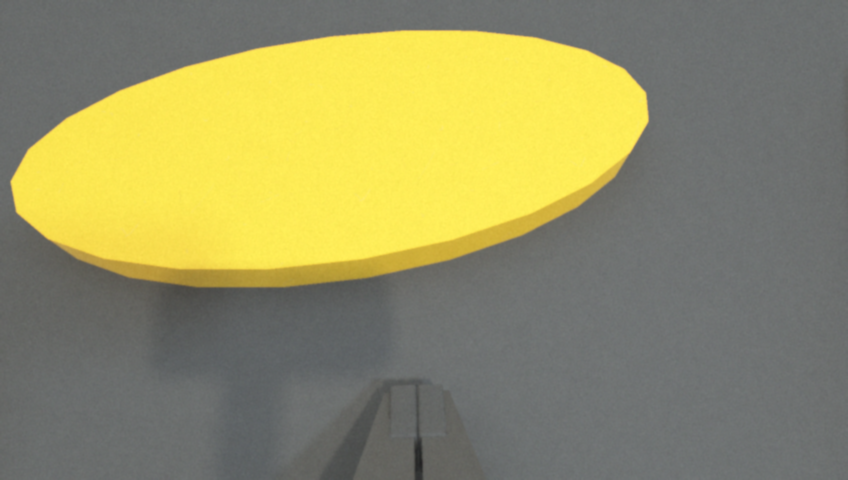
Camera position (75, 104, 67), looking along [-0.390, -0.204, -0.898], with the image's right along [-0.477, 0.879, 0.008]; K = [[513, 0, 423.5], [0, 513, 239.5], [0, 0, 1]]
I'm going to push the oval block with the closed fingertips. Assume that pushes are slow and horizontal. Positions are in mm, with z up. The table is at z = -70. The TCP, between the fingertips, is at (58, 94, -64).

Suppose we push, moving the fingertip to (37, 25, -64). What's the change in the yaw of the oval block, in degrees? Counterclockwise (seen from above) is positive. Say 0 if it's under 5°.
-17
